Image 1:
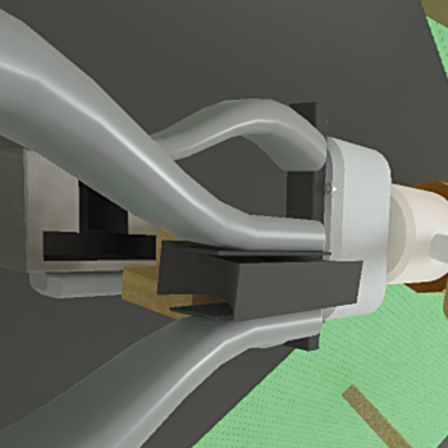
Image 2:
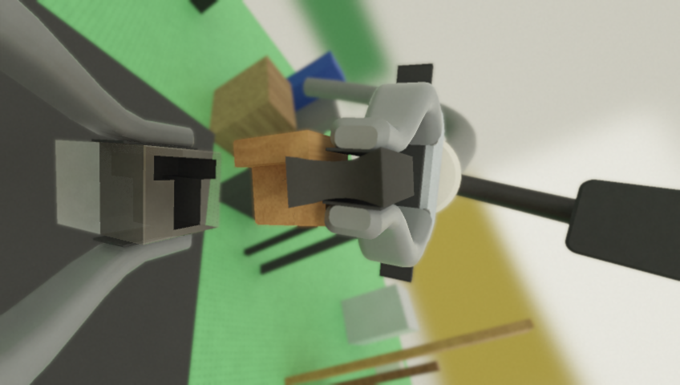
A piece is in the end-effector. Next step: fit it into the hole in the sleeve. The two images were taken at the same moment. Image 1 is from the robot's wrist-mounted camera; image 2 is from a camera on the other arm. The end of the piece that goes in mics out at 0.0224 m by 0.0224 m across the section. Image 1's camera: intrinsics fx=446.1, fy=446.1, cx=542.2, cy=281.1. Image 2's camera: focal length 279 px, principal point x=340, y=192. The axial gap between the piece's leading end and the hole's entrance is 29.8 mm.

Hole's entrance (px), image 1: x=104, y=216
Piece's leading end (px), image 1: x=178, y=247
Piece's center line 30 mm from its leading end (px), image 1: x=273, y=276
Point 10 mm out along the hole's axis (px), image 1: x=127, y=218
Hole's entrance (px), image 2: x=188, y=192
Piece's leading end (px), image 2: x=263, y=183
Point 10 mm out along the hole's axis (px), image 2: x=211, y=196
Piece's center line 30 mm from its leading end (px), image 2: x=361, y=178
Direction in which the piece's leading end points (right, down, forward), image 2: [-0.91, 0.03, 0.42]
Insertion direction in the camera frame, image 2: [-0.93, -0.10, 0.36]
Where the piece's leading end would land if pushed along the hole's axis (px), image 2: x=188, y=175
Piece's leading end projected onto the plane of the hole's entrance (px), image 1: x=105, y=238
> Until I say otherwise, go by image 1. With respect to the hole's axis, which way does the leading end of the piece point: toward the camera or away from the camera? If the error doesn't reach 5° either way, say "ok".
ok
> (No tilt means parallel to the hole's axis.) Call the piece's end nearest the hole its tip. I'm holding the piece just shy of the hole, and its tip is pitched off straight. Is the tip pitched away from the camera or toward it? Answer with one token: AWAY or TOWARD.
TOWARD
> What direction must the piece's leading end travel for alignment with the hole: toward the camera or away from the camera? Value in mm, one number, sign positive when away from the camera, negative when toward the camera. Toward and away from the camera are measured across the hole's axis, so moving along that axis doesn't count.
-0.6
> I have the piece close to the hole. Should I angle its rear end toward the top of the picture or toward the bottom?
Top
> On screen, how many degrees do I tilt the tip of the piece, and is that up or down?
7°, down
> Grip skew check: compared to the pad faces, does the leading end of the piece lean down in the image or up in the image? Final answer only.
Up
